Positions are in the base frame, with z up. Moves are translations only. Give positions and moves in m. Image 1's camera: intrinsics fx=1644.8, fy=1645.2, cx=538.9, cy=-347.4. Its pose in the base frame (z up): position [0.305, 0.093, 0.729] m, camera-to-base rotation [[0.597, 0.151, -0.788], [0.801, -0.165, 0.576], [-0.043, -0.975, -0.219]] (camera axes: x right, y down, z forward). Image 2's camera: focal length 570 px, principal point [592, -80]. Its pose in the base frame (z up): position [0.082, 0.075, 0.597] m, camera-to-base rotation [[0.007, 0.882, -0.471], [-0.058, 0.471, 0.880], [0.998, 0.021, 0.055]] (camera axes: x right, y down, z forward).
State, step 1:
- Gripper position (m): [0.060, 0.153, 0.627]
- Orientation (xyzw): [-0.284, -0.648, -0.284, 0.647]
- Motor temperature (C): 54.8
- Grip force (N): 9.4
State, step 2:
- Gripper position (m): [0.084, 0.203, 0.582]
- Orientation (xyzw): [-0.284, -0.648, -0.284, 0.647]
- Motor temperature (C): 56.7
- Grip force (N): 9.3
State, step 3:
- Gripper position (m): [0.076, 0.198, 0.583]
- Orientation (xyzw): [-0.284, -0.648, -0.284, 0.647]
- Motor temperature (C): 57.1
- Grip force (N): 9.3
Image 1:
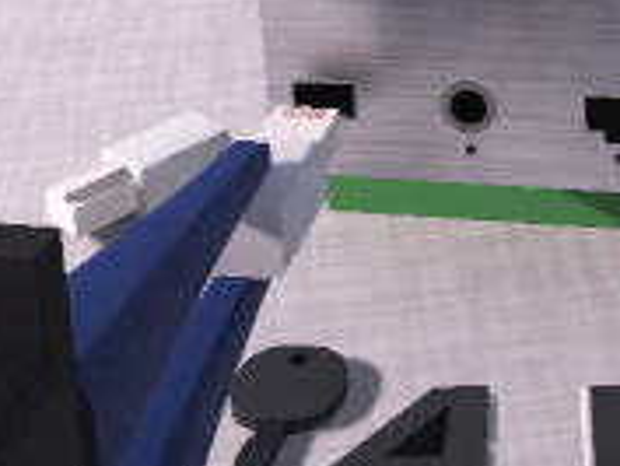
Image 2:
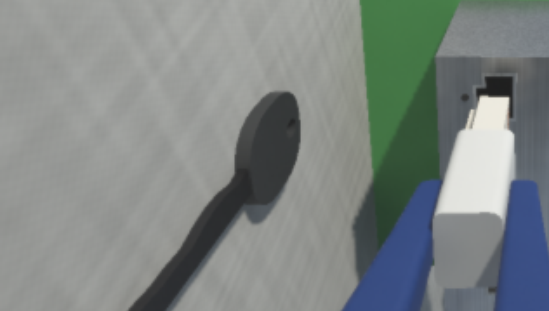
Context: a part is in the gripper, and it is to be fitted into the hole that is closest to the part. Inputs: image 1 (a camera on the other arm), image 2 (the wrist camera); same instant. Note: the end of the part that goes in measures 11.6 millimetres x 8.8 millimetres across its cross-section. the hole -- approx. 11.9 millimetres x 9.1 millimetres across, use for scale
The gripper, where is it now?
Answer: [0.076, 0.198, 0.583]
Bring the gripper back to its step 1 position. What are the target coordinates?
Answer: [0.060, 0.153, 0.627]
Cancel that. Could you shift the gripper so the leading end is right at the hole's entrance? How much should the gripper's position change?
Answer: [-0.006, 0.006, 0.000]
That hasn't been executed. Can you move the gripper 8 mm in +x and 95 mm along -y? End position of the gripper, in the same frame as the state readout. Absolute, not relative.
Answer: [0.084, 0.103, 0.583]
